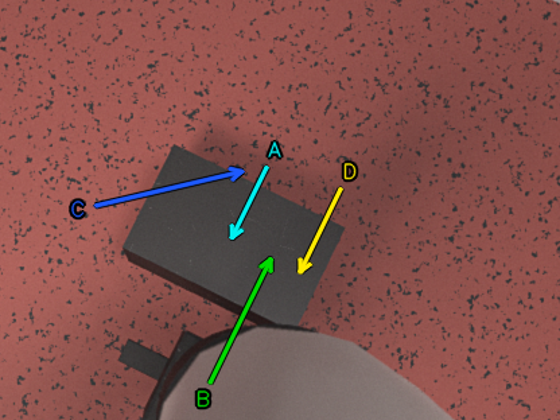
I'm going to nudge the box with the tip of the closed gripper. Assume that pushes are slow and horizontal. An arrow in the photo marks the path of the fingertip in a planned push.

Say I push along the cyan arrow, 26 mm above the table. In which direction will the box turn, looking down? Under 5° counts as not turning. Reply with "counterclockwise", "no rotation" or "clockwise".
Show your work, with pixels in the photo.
The push goes from (266, 167) to (232, 237).
In the photo, it goes mostly down.
The center of mass is at (227, 245).
The push's line passes through the center of mass.
Pushing down, through the center of mass, slides it with almost no turn.
Answer: no rotation
